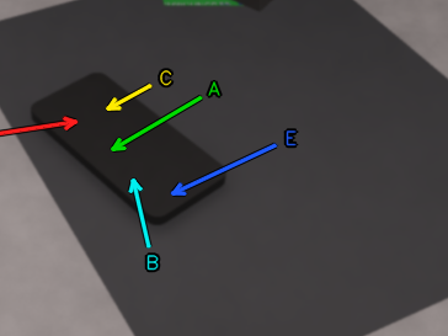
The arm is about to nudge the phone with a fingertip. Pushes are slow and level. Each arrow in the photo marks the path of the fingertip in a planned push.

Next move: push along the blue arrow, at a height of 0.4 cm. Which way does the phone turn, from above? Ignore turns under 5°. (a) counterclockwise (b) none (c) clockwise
c
